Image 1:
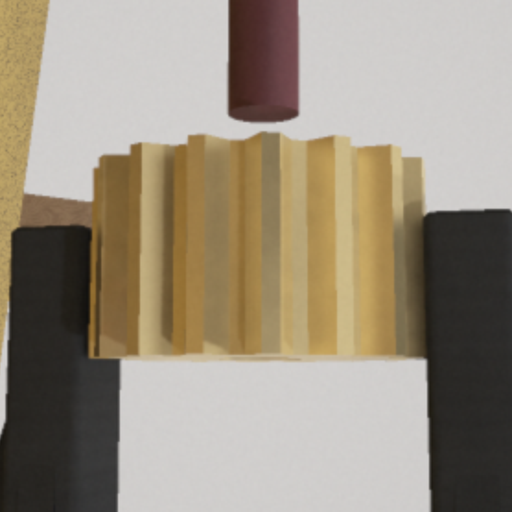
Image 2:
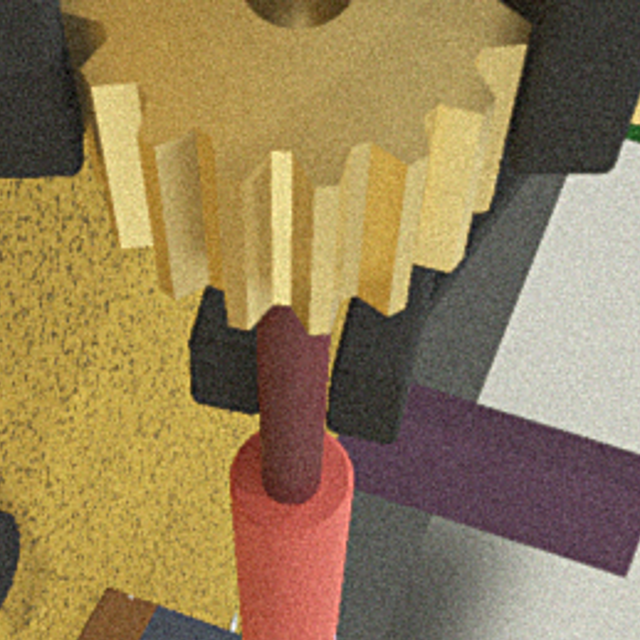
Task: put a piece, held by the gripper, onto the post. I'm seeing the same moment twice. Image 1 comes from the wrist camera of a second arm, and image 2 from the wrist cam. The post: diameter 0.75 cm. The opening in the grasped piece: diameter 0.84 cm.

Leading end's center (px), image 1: (258, 170)
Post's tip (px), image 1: (263, 114)
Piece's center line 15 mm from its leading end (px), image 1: (259, 319)
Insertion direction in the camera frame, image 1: [0.00, -0.99, 0.15]
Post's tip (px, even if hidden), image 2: (295, 219)
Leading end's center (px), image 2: (295, 153)
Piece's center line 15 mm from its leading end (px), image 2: (297, 19)
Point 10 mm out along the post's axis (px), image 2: (297, 144)
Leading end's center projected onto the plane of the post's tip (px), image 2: (294, 201)
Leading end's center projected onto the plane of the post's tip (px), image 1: (258, 109)

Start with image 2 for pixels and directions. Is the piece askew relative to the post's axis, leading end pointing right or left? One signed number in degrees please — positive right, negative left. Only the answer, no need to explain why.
0.0

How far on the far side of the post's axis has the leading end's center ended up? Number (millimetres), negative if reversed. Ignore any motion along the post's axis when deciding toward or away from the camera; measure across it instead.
2
